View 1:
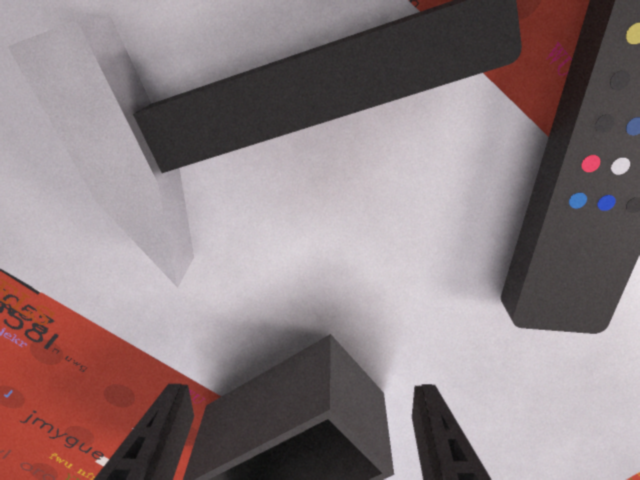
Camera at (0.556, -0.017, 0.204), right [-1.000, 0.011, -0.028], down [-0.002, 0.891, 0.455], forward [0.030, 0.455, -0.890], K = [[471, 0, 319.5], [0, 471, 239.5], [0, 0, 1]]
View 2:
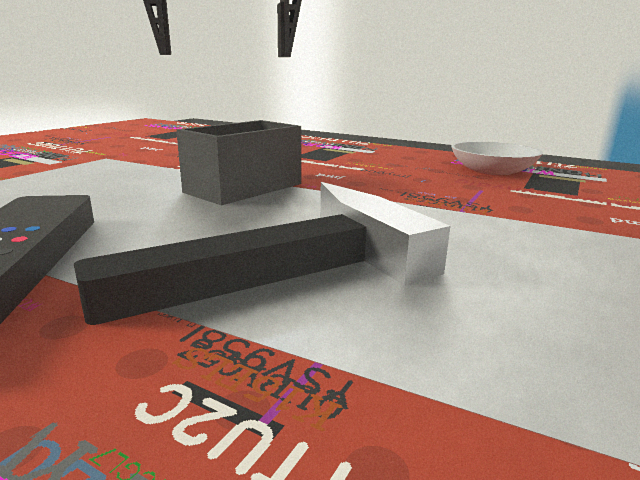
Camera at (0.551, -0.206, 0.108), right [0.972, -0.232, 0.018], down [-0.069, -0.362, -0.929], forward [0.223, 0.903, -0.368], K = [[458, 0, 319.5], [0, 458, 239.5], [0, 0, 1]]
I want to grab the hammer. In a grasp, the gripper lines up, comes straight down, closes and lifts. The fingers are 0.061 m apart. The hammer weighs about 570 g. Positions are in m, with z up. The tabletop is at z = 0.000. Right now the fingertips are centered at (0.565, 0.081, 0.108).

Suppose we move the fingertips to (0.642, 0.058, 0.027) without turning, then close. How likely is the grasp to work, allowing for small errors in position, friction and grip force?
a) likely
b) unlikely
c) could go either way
c

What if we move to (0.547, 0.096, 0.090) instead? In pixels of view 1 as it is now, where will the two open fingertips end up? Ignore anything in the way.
(267, 389) and (456, 390)

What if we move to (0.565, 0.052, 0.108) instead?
(175, 311) and (422, 311)

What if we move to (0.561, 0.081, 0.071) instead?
(232, 318) and (408, 318)

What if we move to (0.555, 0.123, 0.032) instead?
(269, 341) and (402, 341)

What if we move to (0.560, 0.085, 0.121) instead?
(197, 446) and (436, 448)

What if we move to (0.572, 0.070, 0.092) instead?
(177, 329) and (382, 329)

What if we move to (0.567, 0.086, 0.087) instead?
(203, 358) and (393, 358)
